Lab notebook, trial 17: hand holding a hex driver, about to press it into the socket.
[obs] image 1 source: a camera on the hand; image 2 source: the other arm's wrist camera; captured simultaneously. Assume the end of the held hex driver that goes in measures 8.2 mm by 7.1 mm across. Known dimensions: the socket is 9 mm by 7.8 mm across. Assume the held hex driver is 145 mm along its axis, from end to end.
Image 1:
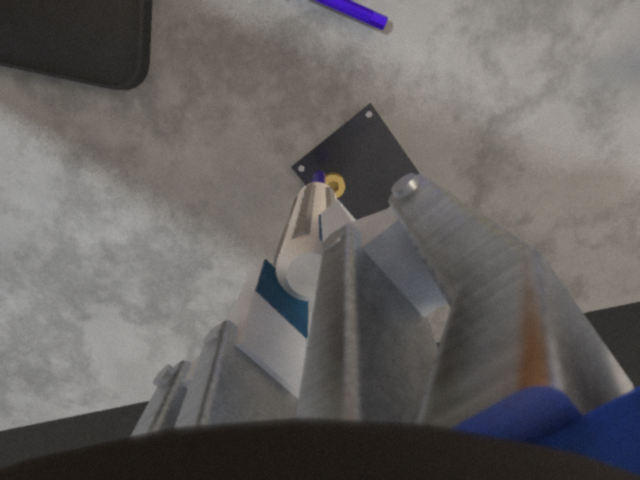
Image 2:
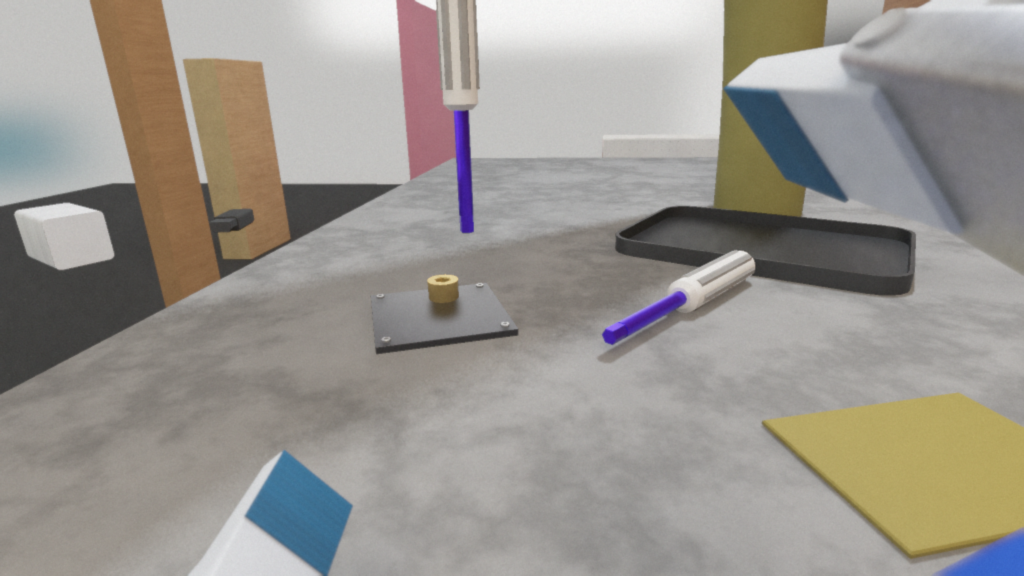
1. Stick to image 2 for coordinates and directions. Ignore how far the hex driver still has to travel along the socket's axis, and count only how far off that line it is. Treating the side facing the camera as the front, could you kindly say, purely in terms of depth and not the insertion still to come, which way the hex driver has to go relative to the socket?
Toward the front

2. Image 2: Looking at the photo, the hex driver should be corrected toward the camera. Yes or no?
Yes

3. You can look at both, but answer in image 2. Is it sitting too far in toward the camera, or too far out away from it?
Too far out away from it

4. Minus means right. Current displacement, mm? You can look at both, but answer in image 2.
-15.3 mm

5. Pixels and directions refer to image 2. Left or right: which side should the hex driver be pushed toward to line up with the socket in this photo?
left

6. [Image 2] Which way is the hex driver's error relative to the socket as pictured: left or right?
Right
